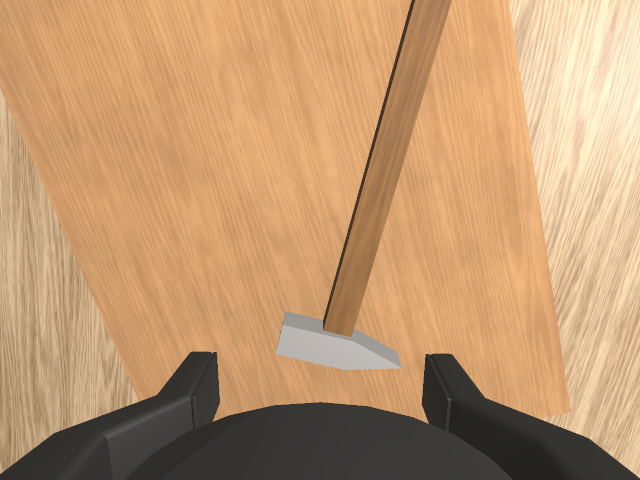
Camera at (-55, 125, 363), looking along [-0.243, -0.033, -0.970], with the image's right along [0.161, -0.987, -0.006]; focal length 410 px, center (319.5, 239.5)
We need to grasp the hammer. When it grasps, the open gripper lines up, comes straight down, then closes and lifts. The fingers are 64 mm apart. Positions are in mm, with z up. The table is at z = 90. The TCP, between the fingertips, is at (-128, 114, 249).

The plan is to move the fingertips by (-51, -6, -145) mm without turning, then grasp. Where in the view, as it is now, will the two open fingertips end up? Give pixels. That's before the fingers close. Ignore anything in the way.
(271, 323) and (365, 324)

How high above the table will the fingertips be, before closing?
14 mm

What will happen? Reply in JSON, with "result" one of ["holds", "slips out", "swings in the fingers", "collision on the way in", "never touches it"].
{"result": "holds"}

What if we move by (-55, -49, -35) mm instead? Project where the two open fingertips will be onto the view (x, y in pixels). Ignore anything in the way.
(339, 458) and (487, 460)

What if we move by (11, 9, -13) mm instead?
(206, 322) and (396, 323)

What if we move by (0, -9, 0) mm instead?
(247, 381) and (451, 383)
